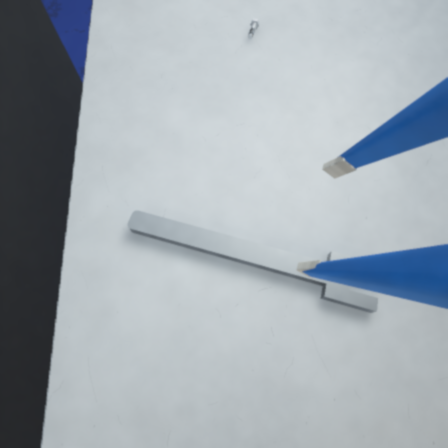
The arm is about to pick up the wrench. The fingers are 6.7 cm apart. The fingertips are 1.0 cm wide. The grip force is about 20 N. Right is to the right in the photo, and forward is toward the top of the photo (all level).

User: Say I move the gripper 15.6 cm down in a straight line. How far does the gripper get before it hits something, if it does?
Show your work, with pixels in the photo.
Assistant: Path of the gripper's tip: (317, 217) to (275, 275)
Height above the table: 14.3 cm to -1.3 cm
After 14.1 cm, a finger hits the table at (273, 305).
Answer: About 14.1 cm
